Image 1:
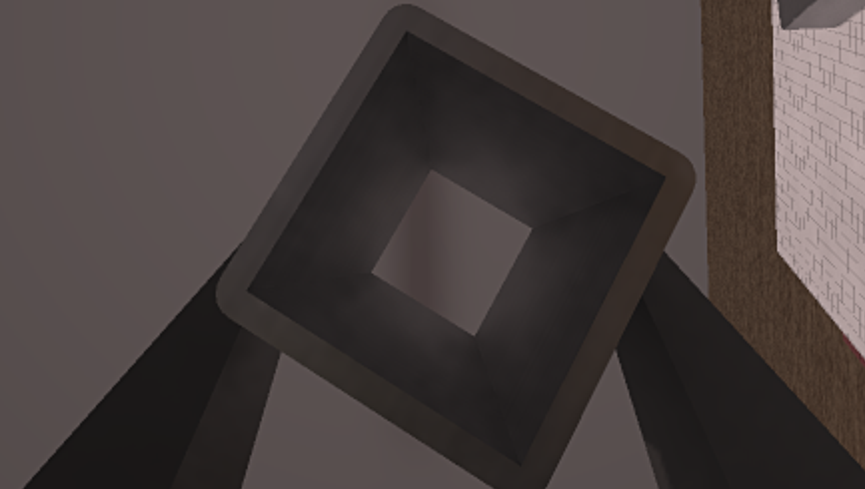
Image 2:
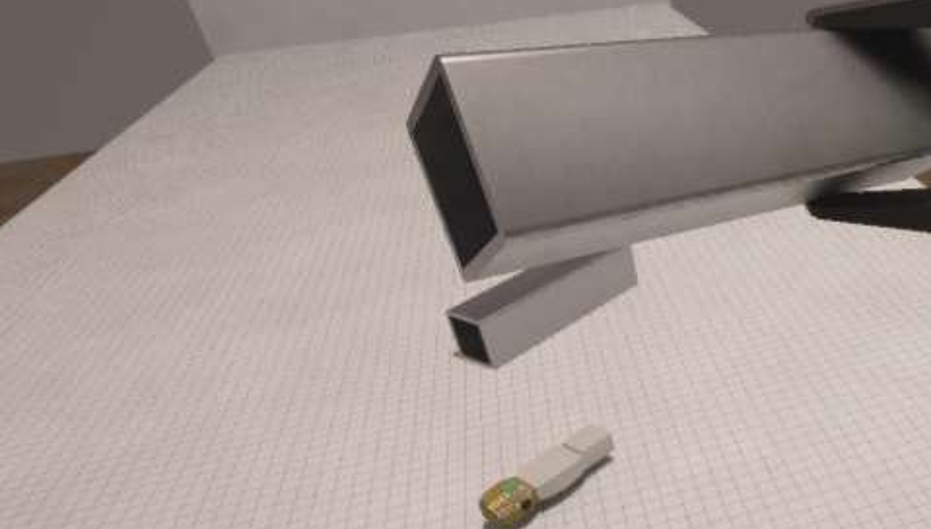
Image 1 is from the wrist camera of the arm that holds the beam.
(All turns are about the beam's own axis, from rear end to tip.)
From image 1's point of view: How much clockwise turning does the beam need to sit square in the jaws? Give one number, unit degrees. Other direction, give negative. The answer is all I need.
-31
